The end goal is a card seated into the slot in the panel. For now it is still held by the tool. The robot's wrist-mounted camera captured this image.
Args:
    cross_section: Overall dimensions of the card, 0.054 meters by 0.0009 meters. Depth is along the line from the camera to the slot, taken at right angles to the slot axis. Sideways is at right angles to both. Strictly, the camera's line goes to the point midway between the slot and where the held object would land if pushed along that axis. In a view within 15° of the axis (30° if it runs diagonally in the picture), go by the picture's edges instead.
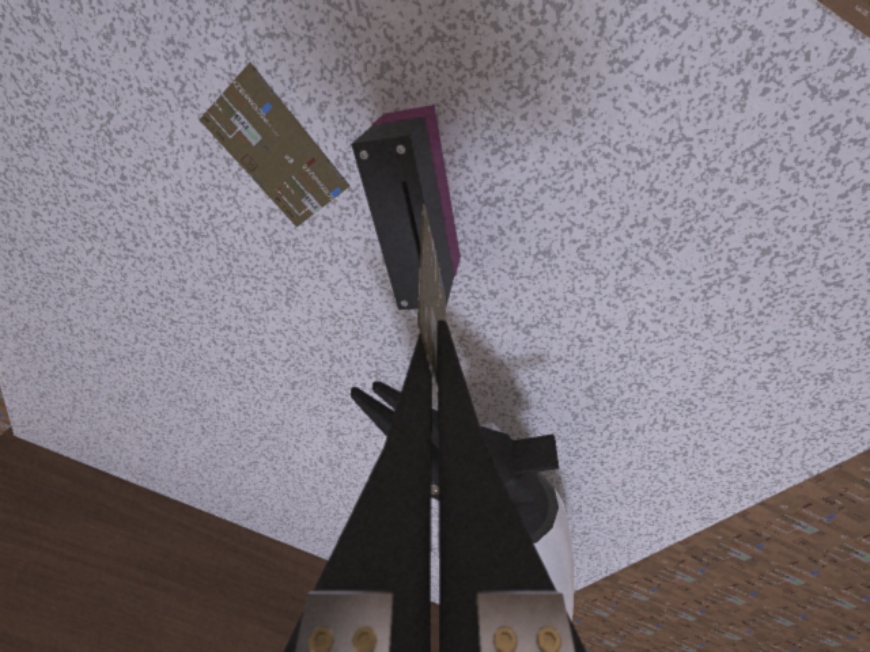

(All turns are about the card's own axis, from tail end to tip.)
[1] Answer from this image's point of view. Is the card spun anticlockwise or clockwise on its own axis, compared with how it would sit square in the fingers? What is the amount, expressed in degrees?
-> 11 degrees anticlockwise
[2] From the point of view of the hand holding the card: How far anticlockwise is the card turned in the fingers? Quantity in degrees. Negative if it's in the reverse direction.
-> 11
